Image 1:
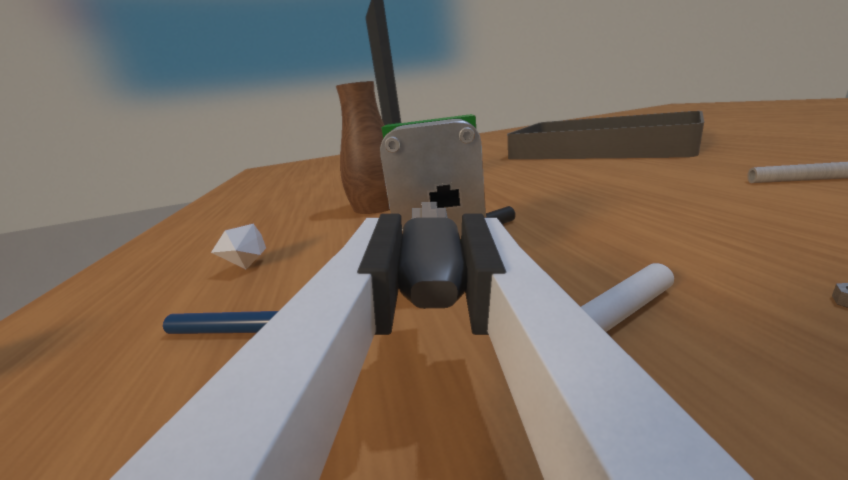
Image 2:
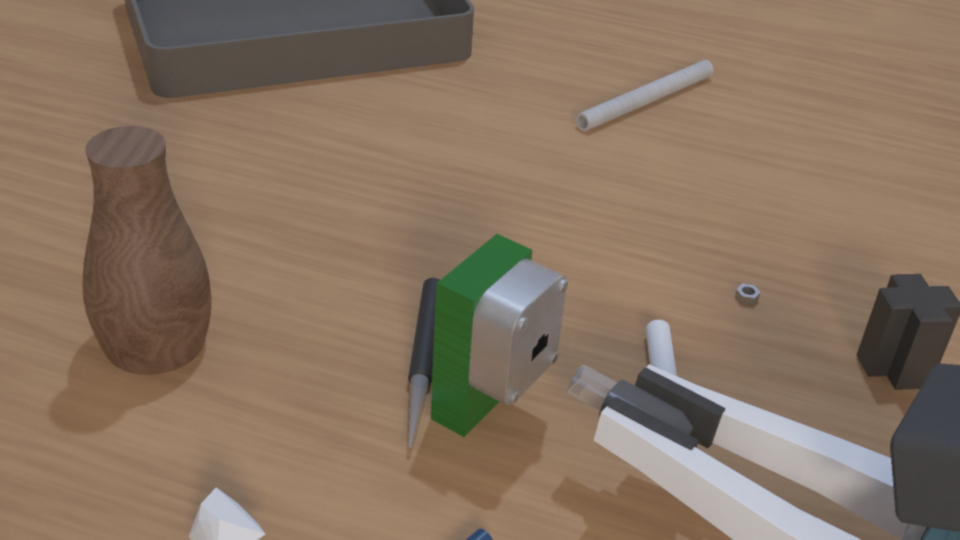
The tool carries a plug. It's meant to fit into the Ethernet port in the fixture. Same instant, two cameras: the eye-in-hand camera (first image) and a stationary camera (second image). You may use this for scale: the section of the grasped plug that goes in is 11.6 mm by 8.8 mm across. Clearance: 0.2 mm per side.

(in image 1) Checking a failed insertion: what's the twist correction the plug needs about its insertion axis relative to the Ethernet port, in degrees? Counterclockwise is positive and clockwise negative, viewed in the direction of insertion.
7°
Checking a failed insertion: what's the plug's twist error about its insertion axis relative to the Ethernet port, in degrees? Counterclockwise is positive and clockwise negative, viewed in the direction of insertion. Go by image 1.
-7°
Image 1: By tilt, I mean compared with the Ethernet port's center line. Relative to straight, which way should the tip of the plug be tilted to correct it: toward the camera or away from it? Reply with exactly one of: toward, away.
away
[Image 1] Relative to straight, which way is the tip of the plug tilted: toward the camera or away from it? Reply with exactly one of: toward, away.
toward
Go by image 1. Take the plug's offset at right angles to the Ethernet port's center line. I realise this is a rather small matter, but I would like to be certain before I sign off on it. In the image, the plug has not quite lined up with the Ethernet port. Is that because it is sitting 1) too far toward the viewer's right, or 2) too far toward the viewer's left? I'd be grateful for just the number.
2
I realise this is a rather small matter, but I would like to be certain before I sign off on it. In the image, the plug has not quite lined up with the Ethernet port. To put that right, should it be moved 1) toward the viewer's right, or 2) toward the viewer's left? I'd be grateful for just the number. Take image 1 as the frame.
1
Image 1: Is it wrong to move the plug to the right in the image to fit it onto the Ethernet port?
No
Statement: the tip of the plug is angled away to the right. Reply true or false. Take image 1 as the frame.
false
